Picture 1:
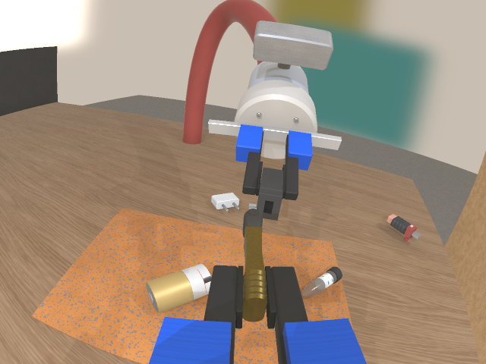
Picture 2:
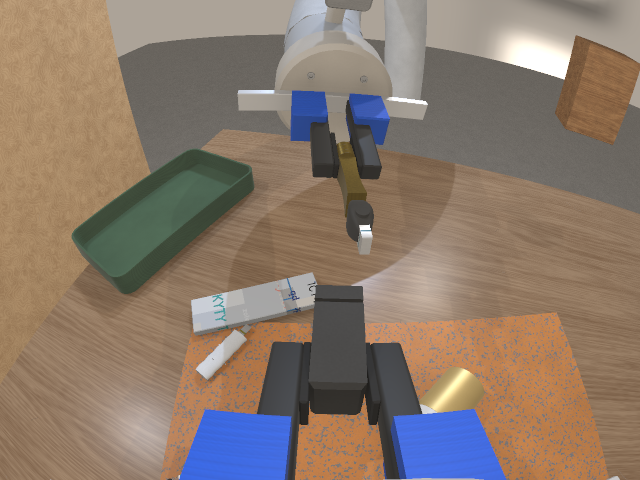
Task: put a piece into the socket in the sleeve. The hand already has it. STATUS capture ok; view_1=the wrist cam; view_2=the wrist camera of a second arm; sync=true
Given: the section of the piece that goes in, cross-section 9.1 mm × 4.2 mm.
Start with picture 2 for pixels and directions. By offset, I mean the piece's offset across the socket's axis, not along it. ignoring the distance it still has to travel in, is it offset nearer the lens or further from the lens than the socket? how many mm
nearer the lens, 10.3 mm
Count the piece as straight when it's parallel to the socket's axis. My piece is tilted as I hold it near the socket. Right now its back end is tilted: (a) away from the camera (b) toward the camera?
b
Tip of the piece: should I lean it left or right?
Left.
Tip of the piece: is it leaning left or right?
Right.
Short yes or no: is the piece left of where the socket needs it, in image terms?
No
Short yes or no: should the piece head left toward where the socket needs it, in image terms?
Yes
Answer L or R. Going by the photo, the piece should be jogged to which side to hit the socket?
L
